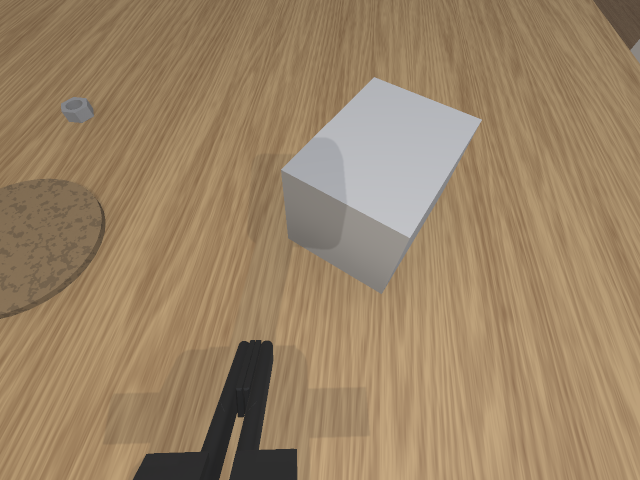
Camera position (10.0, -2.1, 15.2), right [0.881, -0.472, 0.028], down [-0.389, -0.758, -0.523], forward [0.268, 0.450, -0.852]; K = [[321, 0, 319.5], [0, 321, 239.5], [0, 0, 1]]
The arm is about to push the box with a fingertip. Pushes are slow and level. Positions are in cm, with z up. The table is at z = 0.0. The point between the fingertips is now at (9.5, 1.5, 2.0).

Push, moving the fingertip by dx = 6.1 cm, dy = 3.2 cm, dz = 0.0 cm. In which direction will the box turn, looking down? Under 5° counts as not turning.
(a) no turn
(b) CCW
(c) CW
a

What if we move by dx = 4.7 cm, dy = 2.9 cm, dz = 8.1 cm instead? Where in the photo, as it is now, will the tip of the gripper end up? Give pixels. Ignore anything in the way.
(337, 93)

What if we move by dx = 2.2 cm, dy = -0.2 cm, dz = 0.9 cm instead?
(308, 324)

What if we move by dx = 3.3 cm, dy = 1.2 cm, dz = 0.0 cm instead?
(315, 291)

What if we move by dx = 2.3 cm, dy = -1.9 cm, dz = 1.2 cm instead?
(331, 361)

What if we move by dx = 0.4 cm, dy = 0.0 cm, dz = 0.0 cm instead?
(266, 346)
